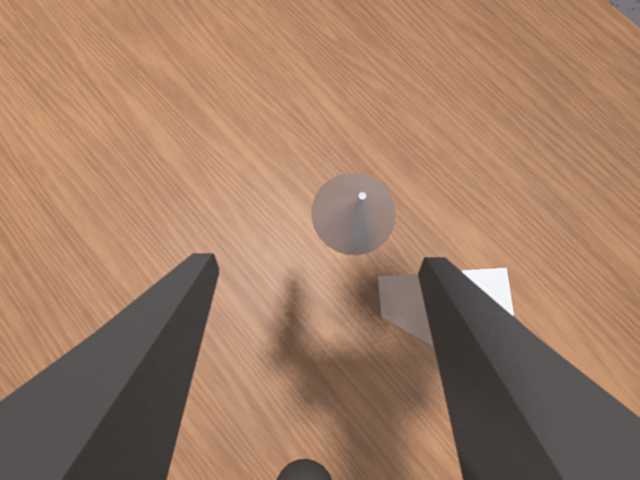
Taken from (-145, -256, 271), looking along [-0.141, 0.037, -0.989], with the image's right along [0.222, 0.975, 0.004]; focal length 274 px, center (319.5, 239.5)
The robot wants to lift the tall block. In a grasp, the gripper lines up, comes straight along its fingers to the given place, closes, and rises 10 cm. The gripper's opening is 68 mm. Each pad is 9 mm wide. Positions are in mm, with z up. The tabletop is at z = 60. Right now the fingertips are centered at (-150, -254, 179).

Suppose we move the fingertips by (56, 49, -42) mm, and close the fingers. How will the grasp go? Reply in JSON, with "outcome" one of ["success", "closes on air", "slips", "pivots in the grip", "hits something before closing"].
{"outcome": "closes on air"}

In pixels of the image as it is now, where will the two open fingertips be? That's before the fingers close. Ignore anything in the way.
(375, 362) and (522, 365)

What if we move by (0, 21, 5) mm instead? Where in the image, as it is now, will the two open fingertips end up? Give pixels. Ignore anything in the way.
(277, 245) and (490, 249)
